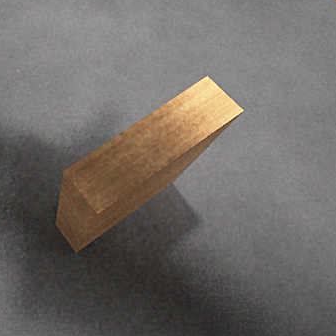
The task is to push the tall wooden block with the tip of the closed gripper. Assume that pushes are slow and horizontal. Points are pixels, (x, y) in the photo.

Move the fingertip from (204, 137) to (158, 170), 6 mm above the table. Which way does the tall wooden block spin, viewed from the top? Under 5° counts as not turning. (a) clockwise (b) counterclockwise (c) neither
c
